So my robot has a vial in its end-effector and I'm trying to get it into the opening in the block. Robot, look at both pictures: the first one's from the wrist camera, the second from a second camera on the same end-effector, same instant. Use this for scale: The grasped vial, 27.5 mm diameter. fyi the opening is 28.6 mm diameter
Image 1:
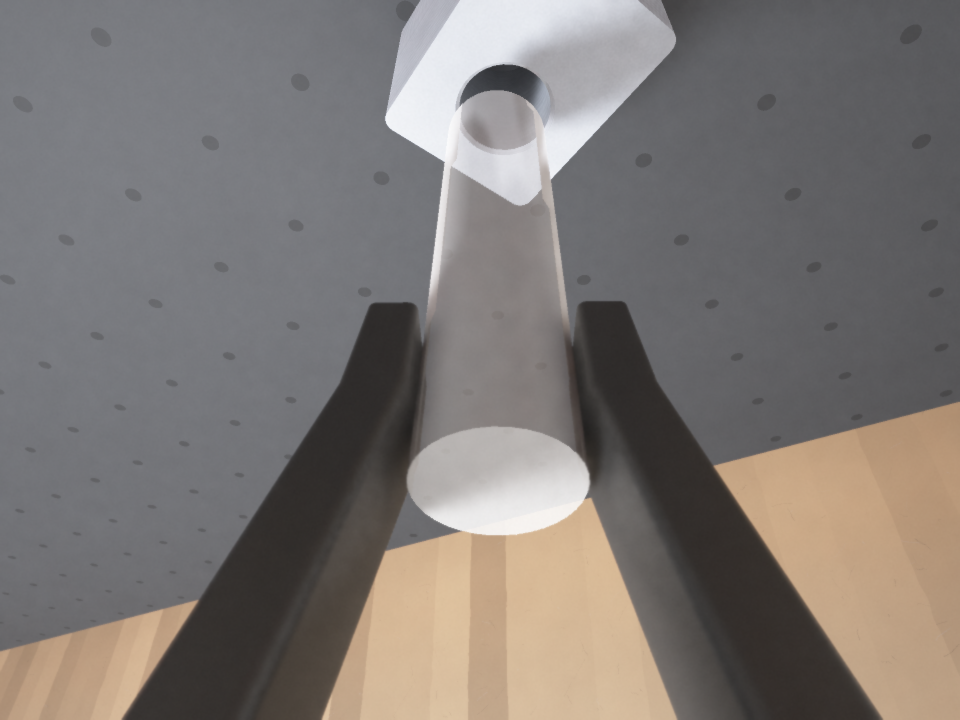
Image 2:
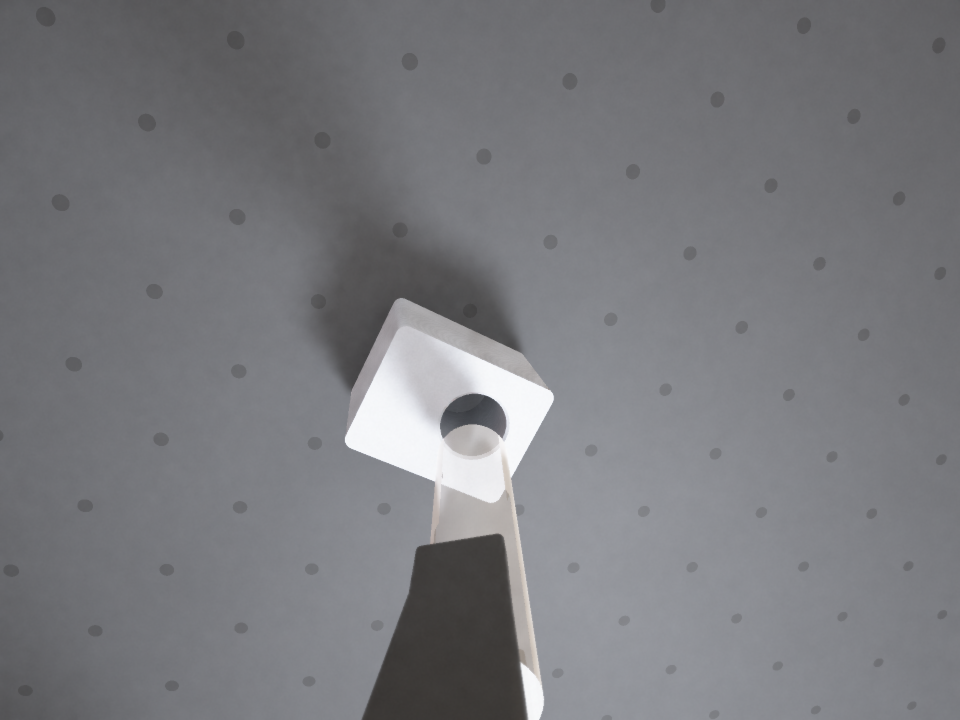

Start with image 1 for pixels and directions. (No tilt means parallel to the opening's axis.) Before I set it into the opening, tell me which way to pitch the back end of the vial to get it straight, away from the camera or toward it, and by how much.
Away from the camera by 7°
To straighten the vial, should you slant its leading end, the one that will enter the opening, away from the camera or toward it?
toward
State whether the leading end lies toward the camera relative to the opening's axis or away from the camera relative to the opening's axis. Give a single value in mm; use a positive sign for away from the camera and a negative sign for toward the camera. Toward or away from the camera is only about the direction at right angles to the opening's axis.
-4
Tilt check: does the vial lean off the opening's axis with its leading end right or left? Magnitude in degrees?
0°
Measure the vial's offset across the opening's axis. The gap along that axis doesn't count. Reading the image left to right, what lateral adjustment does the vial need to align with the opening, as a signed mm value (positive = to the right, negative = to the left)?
+3 mm
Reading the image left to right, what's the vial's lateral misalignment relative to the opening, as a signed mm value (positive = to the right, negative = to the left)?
-3 mm
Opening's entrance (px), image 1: (504, 111)
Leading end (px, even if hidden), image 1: (496, 137)
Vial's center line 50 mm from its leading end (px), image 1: (496, 233)
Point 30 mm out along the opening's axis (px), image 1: (506, 167)
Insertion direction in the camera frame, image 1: [0.01, -0.77, 0.64]
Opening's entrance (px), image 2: (473, 426)
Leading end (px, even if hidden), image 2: (472, 455)
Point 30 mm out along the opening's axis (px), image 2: (484, 456)
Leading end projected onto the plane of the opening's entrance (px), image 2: (465, 434)
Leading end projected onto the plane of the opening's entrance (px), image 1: (495, 99)
